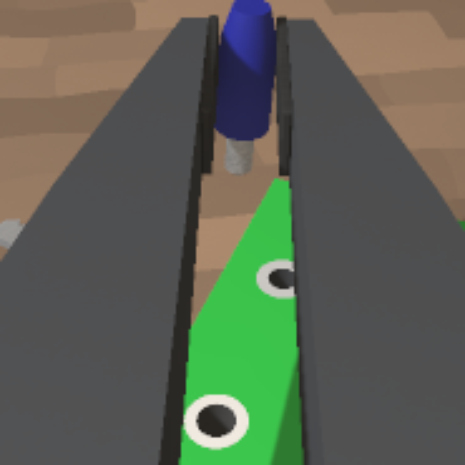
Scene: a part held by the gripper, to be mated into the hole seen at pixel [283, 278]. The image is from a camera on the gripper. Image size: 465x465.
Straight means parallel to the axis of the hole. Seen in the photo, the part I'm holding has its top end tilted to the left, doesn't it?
No

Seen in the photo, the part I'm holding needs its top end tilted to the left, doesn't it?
Yes

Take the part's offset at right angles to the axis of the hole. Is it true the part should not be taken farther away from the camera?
Yes

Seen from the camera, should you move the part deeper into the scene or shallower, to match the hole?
Shallower

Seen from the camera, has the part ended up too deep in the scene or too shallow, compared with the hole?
Too deep

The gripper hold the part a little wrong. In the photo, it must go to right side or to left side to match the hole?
Right side

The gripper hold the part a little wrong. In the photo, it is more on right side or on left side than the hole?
Left side

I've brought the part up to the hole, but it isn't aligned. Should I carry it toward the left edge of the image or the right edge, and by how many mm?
The right edge, 9.7 mm
